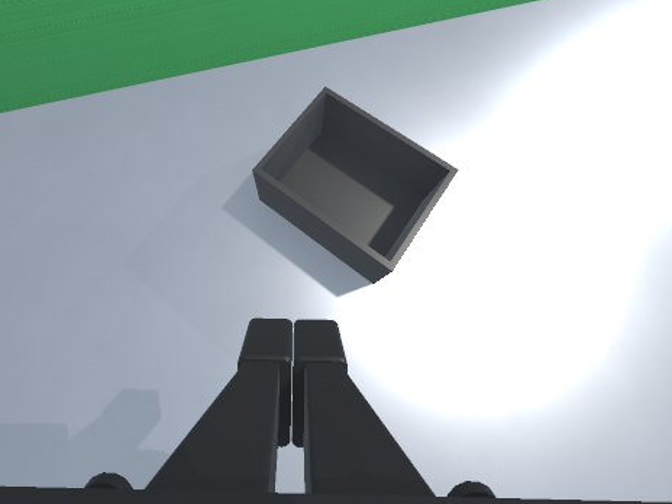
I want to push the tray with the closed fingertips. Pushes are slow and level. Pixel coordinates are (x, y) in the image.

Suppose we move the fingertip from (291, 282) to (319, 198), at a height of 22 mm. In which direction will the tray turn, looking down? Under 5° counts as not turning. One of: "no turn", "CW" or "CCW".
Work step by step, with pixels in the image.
In the image, it goes mostly up.
The center of mass is at (348, 189).
The push's line passes left of the center of mass.
Pushing up, left of the center of mass, turns it clockwise.
Answer: CW
